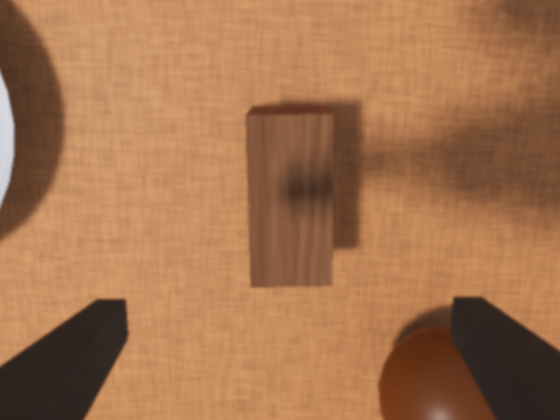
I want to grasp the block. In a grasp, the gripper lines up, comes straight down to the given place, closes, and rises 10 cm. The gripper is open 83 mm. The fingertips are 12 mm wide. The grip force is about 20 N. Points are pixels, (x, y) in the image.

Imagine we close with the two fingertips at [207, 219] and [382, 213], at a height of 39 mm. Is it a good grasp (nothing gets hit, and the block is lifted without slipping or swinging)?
Yes.
